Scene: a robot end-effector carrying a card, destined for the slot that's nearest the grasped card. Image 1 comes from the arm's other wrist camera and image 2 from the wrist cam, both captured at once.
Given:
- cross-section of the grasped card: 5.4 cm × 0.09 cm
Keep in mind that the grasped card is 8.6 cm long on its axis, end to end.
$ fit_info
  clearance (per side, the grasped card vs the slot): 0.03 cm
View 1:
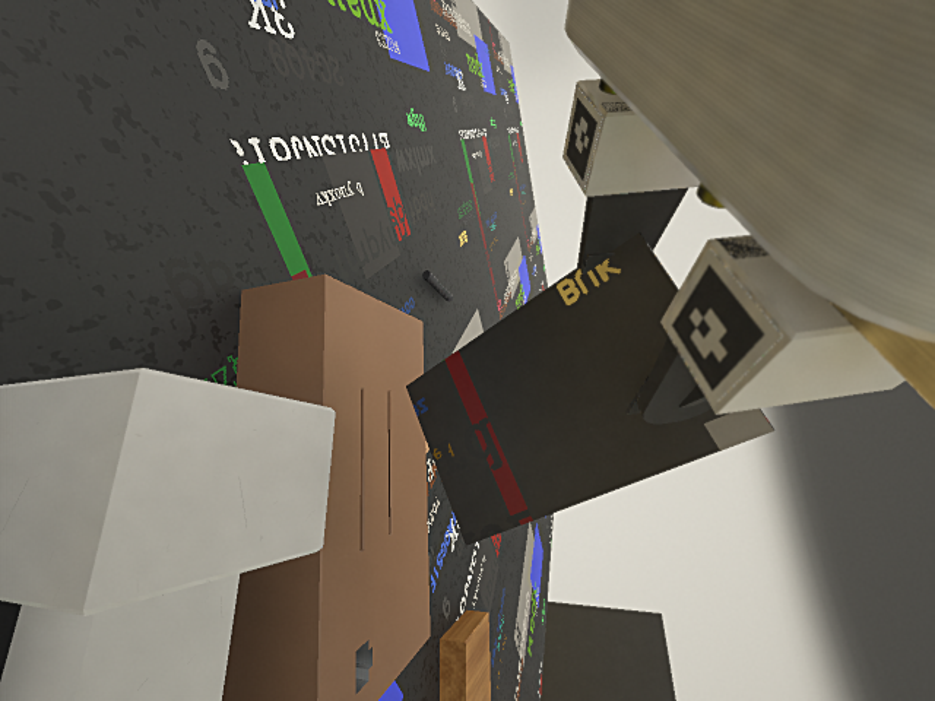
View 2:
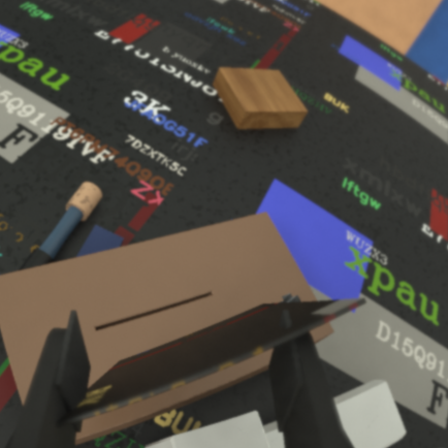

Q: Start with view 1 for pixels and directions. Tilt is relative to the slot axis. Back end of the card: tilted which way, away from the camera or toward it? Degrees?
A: Toward the camera, 19°
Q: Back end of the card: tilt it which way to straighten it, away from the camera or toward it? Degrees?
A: Away from the camera, 19°
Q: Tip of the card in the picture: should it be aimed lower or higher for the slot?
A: higher
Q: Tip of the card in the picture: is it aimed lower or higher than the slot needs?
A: lower
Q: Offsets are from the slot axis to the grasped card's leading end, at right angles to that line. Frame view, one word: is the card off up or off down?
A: up
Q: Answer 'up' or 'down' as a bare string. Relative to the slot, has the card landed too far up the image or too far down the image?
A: up
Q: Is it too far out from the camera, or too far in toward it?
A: Too far in toward the camera, 2.3 mm.
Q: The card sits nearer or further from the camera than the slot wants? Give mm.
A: Nearer, 2.3 mm.
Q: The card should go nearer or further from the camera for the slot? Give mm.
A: Further, 2.3 mm.
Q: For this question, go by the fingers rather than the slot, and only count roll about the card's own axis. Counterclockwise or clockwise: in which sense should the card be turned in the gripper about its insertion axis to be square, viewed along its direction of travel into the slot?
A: Clockwise
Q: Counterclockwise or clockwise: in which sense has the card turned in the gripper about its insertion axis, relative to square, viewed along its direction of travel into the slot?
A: Counterclockwise
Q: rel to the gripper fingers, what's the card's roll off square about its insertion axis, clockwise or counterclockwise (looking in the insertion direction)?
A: counterclockwise
